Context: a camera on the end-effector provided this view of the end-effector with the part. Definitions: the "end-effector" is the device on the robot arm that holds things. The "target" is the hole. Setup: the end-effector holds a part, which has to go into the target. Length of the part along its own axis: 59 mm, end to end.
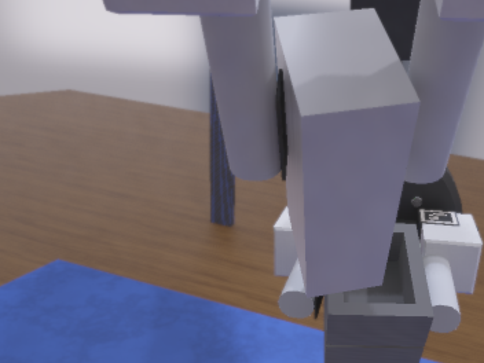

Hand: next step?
Swing the part's rear end 10° farther from the camera, pivoting on its leading end. Roll it 12° clockwise, as seen from its rear end. Shift the part 13.6 mm right and 8.0 mm farther from the camera. Then guide it straight in.
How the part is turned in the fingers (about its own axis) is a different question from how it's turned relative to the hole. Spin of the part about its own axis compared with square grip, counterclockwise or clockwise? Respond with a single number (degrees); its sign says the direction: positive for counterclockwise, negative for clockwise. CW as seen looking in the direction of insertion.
12
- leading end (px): (332, 246)
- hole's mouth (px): (376, 264)
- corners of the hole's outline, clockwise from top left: (341, 231), (403, 232), (415, 303), (343, 302)
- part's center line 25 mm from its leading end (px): (335, 184)
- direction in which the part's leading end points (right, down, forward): [-0.02, 0.56, 0.83]
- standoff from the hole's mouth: 13.5 mm
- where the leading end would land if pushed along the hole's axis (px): (330, 278)
